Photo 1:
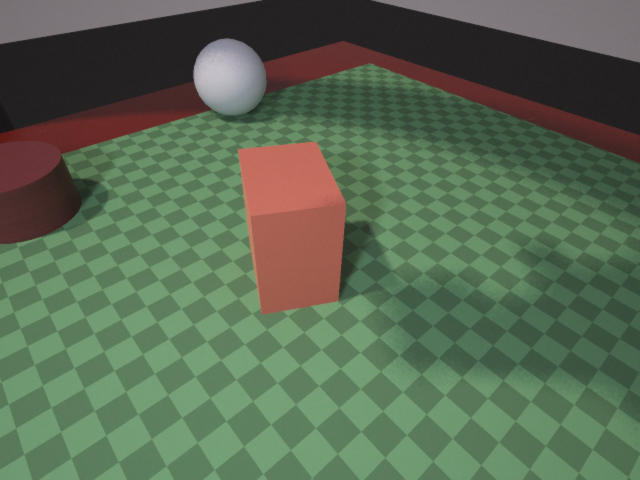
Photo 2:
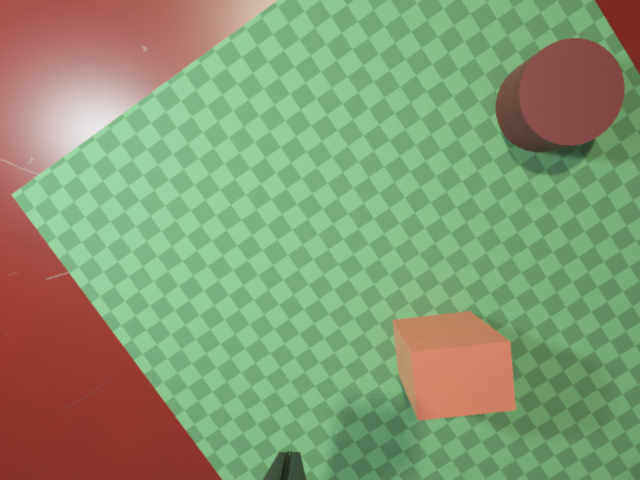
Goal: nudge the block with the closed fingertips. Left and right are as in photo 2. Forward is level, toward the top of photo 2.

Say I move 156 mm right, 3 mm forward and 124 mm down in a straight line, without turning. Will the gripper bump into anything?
No.
